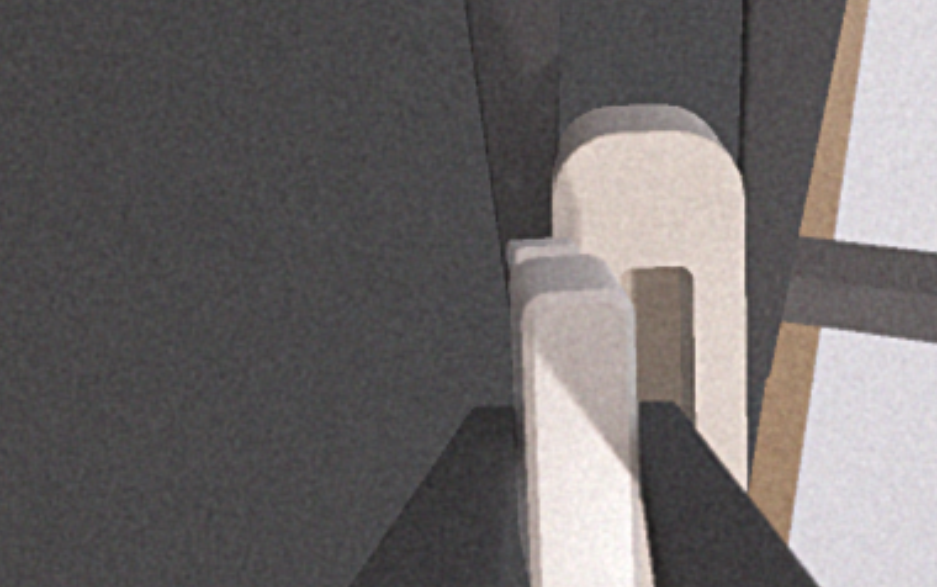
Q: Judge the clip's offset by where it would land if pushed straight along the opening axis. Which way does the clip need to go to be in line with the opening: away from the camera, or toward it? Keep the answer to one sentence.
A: It needs to go away from the camera.
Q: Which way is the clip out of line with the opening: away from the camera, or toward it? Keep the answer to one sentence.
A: It is out of line toward the camera.
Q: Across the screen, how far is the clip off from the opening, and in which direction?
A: 14 mm to the left
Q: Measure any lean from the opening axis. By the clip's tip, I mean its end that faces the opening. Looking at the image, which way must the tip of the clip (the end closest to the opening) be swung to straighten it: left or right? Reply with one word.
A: right
